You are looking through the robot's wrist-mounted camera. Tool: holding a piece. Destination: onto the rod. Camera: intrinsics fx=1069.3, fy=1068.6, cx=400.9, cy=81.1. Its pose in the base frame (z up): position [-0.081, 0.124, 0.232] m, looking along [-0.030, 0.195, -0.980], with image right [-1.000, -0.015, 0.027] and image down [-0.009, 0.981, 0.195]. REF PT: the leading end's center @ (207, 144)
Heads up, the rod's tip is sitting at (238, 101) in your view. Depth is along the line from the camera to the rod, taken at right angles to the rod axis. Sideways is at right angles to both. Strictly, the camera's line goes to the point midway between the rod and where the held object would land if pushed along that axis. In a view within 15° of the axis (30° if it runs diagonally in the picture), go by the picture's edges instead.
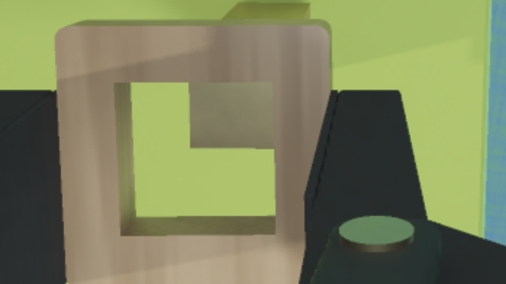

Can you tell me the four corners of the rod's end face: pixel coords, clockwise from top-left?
(187, 52), (287, 53), (288, 149), (190, 148)
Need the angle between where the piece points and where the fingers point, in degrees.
6 degrees
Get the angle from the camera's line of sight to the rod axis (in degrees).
14 degrees
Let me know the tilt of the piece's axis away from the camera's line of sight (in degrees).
15 degrees
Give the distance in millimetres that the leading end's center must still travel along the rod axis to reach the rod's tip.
Unclear when looking along the axis: roughly 0 to 8 mm. A look from the side would settle it.
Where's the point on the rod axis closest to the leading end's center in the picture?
(232, 111)
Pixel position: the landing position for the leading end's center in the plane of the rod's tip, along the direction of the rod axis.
(214, 132)
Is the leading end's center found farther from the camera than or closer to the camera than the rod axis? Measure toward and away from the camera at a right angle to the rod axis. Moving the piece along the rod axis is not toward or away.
farther
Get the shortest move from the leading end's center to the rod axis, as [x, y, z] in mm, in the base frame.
[-2.8, -3.7, 0.0]
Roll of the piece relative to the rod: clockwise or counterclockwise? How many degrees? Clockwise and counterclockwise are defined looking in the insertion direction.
counterclockwise, 1 degree
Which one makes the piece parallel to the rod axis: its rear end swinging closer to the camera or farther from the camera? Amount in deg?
farther, 2 degrees
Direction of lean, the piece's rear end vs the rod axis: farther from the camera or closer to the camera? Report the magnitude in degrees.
closer, 2 degrees
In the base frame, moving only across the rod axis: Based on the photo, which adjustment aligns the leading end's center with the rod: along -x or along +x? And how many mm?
-x, 2.8 mm
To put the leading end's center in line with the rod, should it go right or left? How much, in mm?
right, 0.6 mm
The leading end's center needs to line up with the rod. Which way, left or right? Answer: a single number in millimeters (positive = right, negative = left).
0.6
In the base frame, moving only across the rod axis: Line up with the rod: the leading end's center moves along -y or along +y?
-y
